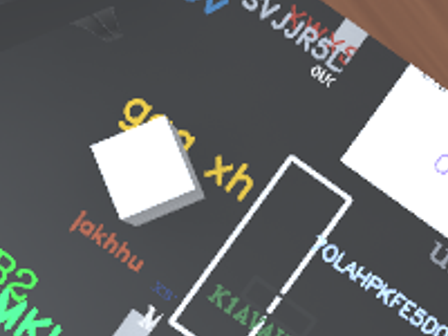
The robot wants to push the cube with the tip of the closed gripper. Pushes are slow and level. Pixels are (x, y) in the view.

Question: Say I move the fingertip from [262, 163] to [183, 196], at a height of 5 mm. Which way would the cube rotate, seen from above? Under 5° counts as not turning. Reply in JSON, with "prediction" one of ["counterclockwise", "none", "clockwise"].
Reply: {"prediction": "clockwise"}

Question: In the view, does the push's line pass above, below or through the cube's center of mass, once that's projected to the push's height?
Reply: Below it
